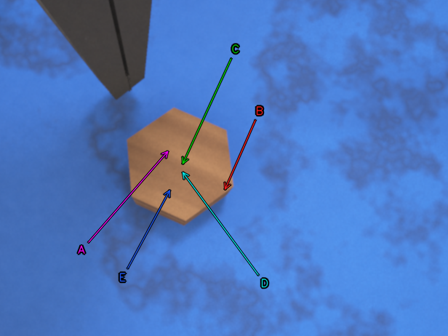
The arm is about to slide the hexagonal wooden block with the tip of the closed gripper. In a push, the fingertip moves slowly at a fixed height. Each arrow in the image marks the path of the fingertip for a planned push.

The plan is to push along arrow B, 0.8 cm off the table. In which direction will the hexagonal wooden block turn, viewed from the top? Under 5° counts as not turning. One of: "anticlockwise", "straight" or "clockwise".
clockwise
